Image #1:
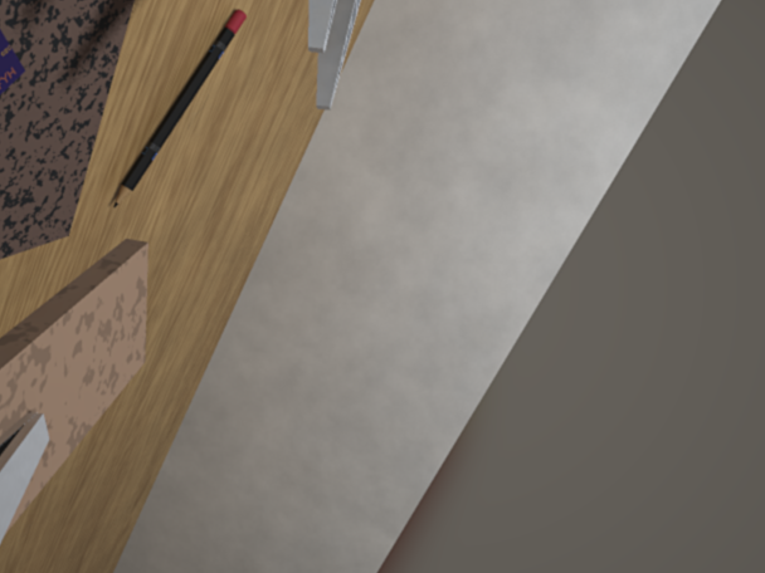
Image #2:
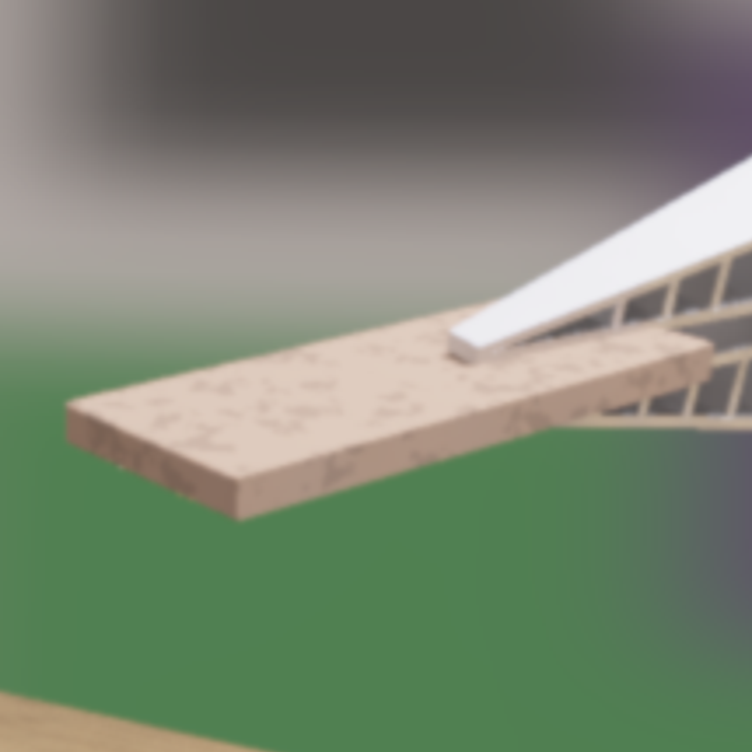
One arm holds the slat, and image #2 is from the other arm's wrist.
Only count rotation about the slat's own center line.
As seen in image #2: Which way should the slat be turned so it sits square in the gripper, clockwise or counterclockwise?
clockwise
